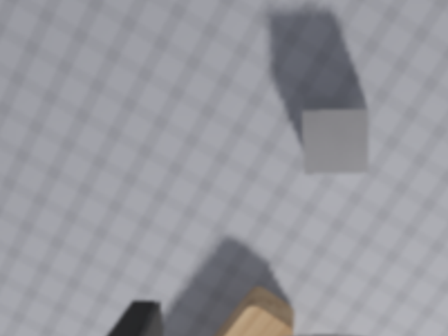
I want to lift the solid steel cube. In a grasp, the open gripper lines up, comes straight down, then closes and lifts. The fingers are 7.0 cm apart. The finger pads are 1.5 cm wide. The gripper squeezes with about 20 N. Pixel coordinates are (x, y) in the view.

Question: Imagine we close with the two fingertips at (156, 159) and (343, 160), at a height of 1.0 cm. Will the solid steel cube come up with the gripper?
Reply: No.
